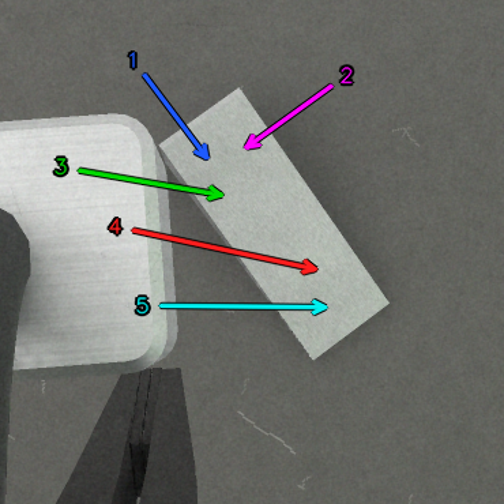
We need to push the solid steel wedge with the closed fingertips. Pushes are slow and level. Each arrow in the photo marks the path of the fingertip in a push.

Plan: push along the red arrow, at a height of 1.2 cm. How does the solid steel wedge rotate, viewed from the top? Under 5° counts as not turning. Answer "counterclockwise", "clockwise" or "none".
counterclockwise
